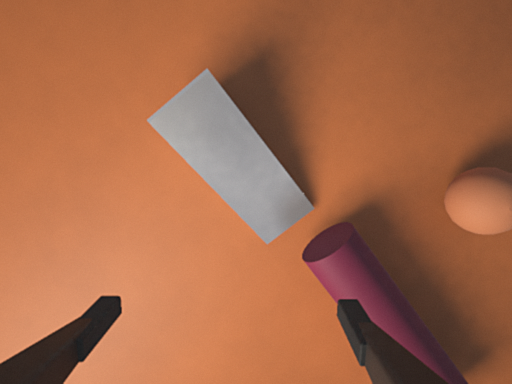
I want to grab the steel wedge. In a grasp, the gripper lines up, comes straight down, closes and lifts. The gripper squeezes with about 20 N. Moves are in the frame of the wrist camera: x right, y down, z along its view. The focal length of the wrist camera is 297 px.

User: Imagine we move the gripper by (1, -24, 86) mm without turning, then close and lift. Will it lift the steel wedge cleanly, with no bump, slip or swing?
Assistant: No

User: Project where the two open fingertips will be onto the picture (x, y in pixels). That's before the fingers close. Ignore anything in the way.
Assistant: (179, 223) and (304, 225)

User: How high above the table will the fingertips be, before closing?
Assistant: 12 mm

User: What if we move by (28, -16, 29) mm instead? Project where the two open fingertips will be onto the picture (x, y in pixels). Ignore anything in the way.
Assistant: (204, 250) and (377, 252)

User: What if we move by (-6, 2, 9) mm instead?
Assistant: (118, 301) and (317, 304)

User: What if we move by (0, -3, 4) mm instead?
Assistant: (126, 293) and (334, 296)

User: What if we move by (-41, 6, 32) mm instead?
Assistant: (70, 293) and (240, 296)

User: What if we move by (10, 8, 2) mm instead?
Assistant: (148, 323) and (360, 326)

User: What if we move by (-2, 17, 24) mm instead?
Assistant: (139, 321) and (318, 324)

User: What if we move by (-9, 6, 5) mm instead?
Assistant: (106, 315) and (312, 318)
